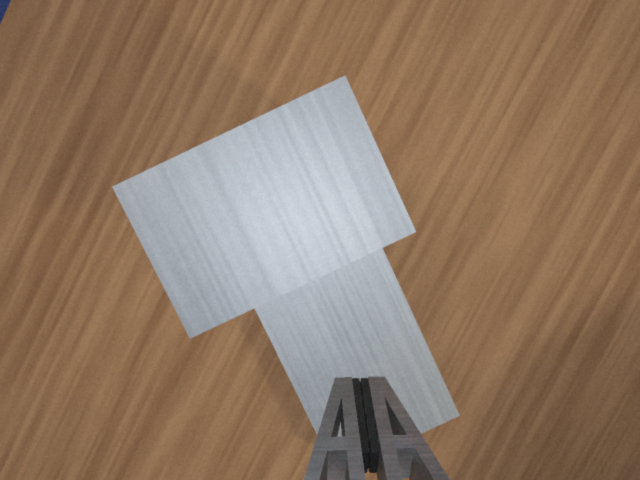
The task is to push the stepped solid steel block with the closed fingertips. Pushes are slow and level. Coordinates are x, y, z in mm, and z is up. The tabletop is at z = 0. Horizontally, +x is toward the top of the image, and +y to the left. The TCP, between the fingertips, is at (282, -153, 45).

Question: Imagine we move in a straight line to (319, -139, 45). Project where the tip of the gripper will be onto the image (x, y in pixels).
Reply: (291, 222)

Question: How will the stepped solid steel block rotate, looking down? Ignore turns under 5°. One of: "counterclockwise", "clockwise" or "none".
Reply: none
